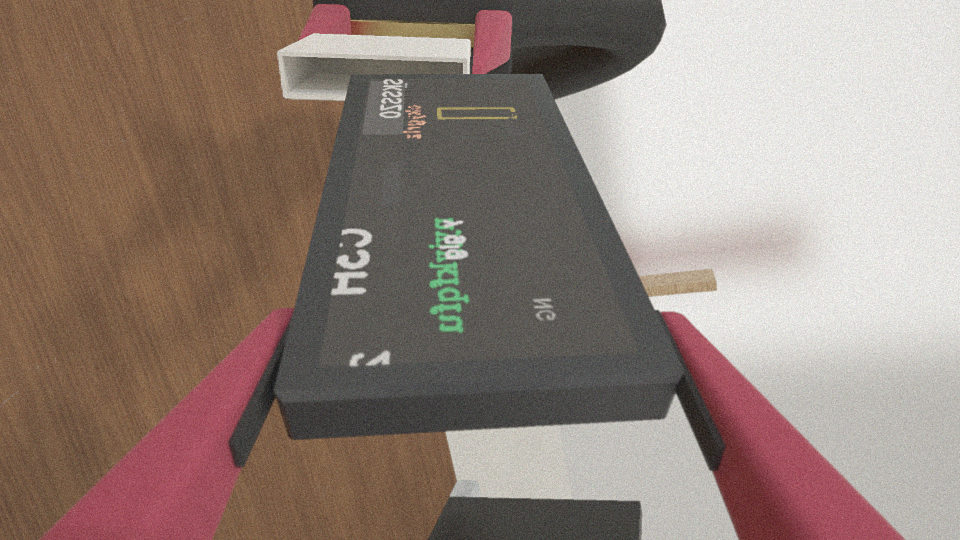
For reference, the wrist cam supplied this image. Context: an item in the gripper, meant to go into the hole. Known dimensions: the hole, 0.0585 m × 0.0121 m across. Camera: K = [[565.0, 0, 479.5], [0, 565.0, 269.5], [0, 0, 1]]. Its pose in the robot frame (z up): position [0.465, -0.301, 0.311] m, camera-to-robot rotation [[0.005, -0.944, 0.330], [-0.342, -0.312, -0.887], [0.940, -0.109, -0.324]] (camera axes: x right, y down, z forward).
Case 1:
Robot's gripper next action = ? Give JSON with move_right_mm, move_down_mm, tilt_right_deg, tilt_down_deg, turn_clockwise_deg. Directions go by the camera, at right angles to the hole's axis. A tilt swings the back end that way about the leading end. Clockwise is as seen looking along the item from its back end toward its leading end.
{"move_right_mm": -25.1, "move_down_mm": -0.8, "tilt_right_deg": -5, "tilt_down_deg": -10, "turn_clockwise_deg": 1}

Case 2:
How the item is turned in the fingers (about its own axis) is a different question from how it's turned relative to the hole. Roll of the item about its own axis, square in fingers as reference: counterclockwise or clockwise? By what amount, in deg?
Clockwise, 1°

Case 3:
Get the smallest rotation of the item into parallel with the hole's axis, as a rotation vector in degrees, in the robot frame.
[-3, 0, -10]

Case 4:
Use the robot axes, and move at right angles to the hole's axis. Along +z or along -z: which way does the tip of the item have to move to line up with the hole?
-z
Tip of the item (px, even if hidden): (448, 90)
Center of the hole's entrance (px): (373, 78)
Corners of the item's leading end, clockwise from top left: (355, 76), (537, 76), (535, 103), (358, 104)
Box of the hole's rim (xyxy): [282, 55, 463, 100]
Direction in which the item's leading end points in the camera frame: [-0.09, -0.63, 0.77]
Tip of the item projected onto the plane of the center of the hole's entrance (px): (450, 81)
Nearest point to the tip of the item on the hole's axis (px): (366, 87)
